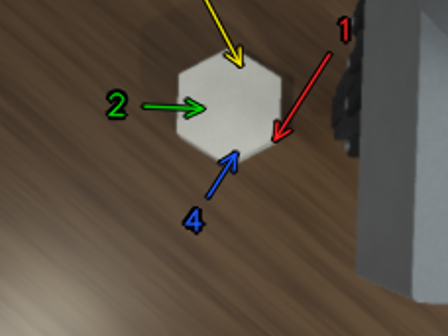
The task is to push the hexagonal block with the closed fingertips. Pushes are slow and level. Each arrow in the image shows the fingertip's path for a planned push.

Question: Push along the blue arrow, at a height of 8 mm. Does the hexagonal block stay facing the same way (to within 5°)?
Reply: No

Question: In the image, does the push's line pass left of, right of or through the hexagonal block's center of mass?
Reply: Right of it

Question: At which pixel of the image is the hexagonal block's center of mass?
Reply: (229, 109)

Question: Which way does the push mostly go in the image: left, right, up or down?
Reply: up

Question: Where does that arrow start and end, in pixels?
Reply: From (208, 197) to (235, 153)
